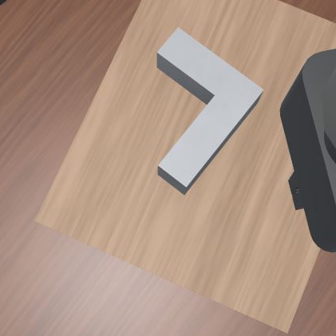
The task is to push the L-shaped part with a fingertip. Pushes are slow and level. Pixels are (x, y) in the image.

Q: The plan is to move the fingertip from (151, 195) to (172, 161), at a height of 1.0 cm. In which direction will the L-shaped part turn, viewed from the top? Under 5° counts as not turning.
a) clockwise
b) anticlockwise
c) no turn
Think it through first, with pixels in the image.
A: In the image, it goes mostly up.
The center of mass is at (204, 108).
The push's line passes through the center of mass.
Pushing up, through the center of mass, slides it with almost no turn.
Answer: c
